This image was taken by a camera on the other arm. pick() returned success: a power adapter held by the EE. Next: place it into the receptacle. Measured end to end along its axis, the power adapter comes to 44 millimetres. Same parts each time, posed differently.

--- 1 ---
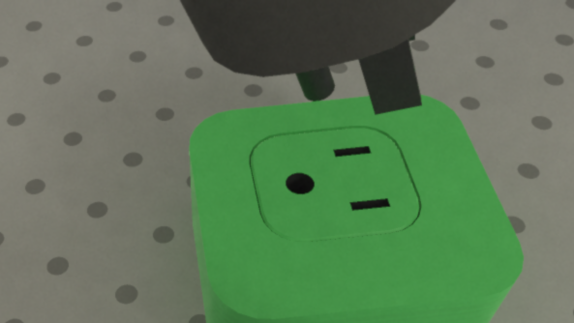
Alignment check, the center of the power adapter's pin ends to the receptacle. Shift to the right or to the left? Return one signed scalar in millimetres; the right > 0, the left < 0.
-1
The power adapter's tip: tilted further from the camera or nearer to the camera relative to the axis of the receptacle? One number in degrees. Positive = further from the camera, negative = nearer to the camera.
8.8
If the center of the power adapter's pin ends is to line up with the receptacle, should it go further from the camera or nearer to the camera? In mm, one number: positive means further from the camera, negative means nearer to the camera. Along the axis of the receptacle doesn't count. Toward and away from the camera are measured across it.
3
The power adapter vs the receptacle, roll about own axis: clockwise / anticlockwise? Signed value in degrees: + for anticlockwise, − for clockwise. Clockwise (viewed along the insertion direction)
-12.6
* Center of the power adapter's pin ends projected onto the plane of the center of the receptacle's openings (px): (335, 193)
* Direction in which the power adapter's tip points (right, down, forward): [0.41, 0.50, 0.76]
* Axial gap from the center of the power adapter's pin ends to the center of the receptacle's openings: 25 mm

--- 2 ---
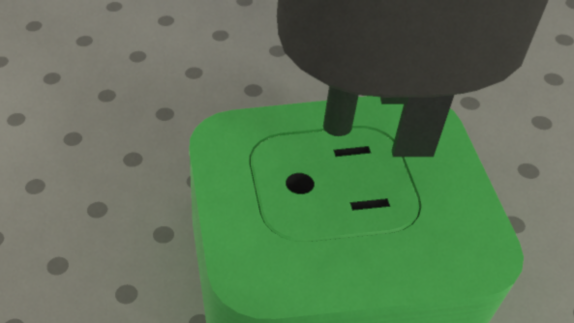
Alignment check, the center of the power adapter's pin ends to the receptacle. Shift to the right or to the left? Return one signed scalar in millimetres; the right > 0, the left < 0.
-5
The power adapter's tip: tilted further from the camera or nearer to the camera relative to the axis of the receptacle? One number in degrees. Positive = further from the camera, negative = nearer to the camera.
-2.6
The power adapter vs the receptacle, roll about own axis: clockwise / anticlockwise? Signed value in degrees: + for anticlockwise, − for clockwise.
-7.8
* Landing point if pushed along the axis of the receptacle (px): (360, 179)
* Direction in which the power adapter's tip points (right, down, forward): [0.05, 0.62, 0.78]
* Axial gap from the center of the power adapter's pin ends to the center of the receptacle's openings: 13 mm
